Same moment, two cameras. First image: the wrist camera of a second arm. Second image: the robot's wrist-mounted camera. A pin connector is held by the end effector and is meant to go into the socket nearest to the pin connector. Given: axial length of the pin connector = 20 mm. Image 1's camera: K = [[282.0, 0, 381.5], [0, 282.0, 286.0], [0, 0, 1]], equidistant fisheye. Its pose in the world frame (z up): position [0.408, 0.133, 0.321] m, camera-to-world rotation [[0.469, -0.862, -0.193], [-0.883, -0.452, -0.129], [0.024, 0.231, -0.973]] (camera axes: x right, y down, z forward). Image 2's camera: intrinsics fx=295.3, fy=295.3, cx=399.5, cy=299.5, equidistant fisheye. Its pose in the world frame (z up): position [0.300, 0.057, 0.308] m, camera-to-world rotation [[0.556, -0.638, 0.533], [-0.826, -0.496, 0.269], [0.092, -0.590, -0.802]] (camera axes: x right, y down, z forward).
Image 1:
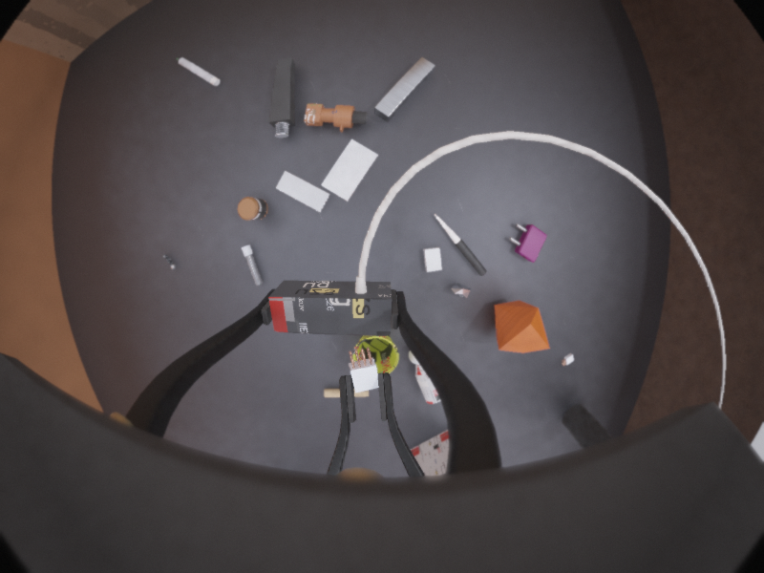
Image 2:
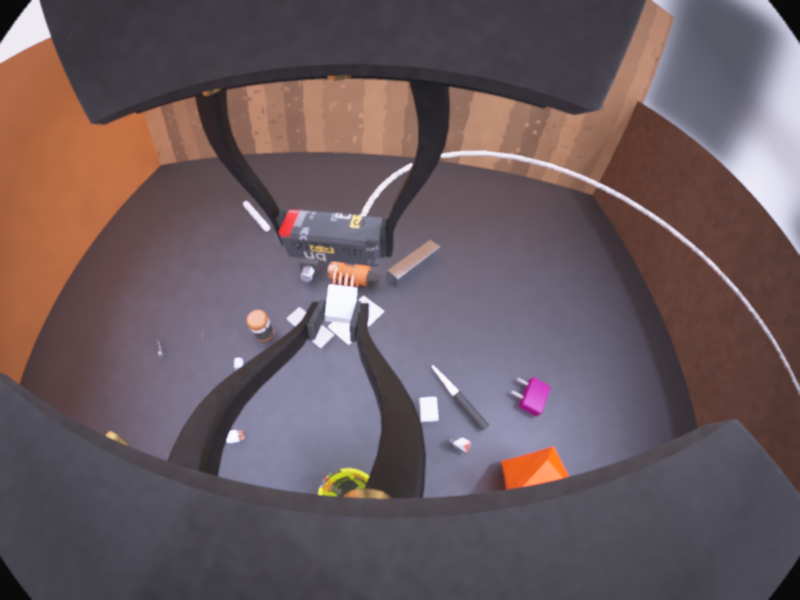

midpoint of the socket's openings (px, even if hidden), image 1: (361, 328)
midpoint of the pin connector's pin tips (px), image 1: (359, 351)
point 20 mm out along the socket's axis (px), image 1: (362, 368)
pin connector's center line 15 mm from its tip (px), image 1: (364, 377)
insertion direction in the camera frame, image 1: [0.02, -0.93, -0.37]
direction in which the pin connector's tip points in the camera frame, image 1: [-0.12, -0.91, -0.40]
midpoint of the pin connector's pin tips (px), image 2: (343, 274)
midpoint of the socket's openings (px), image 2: (352, 252)
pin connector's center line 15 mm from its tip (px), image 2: (340, 307)
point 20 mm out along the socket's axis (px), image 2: (341, 291)
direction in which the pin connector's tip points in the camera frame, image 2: [0.00, -0.90, 0.44]
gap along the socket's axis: 11.4 mm
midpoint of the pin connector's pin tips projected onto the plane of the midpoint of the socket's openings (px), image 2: (349, 253)
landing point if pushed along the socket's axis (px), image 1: (358, 327)
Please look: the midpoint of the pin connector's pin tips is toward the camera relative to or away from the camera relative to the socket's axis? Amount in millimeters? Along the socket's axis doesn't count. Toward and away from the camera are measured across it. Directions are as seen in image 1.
1.0 mm away
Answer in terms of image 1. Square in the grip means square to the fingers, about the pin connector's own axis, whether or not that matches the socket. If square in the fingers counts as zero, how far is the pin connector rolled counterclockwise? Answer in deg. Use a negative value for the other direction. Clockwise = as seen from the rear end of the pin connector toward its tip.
-14
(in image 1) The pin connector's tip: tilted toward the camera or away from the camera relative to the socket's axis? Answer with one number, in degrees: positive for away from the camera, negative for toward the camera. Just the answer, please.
-1
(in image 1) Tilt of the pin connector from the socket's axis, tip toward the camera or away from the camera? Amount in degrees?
1° toward
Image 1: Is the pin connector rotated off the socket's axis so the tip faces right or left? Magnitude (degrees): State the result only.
8° left
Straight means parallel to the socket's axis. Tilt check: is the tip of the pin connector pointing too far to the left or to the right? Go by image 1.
left
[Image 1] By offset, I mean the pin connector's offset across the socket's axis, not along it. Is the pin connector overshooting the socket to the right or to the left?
left
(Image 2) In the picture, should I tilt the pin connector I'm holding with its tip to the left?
No
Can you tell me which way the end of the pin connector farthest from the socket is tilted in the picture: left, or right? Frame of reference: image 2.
Right
